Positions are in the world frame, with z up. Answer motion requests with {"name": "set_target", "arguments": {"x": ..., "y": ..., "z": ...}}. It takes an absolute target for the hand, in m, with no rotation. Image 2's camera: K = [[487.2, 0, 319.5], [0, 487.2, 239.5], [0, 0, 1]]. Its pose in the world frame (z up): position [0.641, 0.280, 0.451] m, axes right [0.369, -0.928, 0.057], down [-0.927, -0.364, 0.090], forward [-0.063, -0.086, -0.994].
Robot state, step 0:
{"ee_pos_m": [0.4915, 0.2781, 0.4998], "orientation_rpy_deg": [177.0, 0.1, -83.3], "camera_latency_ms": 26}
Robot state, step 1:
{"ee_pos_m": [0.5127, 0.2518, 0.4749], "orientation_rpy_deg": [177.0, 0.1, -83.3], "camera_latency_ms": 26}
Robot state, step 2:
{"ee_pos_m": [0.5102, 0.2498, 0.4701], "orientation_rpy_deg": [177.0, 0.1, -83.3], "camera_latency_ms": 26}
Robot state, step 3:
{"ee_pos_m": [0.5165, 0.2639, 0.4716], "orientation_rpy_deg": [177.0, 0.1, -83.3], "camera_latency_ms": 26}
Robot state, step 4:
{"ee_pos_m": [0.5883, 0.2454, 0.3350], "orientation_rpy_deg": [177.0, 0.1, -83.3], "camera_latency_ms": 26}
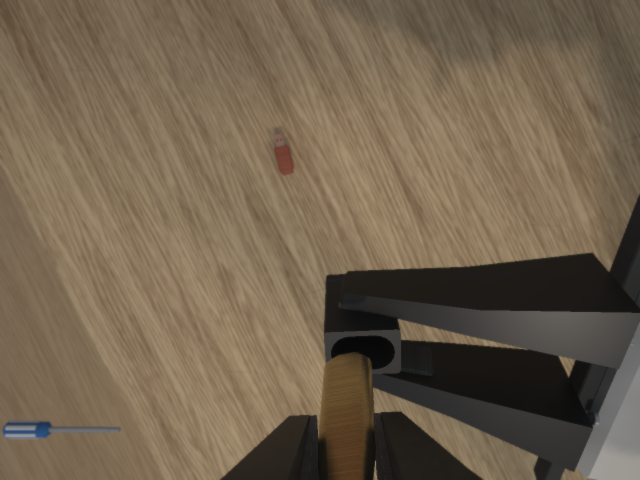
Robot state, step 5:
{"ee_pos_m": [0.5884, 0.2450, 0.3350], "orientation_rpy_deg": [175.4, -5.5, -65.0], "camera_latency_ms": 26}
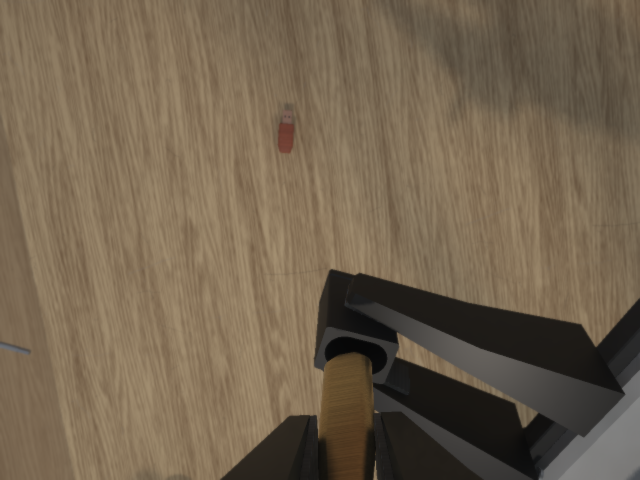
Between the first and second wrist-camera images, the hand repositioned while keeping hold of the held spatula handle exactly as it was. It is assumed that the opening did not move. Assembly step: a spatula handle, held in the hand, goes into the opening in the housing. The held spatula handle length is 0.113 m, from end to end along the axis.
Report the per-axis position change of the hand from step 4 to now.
[0.0001, -0.0004, 0.0000]
